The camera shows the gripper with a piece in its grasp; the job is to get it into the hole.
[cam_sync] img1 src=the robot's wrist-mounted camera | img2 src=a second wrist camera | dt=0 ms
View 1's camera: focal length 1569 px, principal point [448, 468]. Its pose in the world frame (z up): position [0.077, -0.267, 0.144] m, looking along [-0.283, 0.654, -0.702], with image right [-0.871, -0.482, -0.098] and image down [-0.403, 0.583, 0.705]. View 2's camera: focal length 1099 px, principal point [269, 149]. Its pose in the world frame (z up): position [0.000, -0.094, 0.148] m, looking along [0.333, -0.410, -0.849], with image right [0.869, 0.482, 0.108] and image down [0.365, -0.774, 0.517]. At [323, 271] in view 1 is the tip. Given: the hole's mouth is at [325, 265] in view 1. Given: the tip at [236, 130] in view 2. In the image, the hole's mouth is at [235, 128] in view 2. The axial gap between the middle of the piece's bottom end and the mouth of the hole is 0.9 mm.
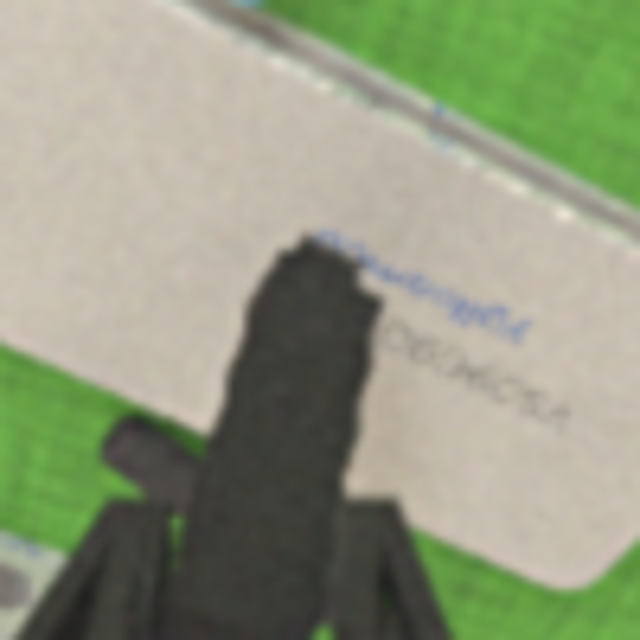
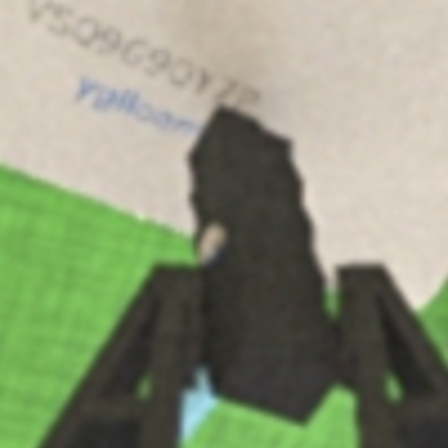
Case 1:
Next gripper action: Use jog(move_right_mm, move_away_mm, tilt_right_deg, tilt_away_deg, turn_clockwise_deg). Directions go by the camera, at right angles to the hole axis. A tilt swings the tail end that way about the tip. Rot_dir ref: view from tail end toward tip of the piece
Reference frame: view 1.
jog(0.0, -0.1, 0, 0, 0)
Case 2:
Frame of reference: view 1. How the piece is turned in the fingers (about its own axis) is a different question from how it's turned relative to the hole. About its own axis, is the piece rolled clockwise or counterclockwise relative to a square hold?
clockwise
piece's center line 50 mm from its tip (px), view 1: [236, 622]
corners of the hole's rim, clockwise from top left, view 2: [220, 104], [266, 123], [249, 151], [204, 132]
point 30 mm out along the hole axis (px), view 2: [255, 248]
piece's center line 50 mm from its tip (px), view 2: [274, 361]
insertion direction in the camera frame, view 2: [-0.11, -0.52, 0.85]
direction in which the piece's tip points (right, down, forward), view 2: [-0.11, -0.52, 0.85]
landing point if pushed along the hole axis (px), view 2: [235, 127]
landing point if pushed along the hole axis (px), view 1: [325, 266]
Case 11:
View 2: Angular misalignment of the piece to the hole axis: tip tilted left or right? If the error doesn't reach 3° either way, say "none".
none
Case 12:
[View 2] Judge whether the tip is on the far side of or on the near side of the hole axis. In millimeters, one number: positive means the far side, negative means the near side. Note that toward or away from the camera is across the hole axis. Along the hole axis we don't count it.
0
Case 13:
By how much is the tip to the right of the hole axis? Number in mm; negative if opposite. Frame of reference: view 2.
0
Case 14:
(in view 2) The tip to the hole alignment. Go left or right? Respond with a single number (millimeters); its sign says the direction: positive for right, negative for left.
0
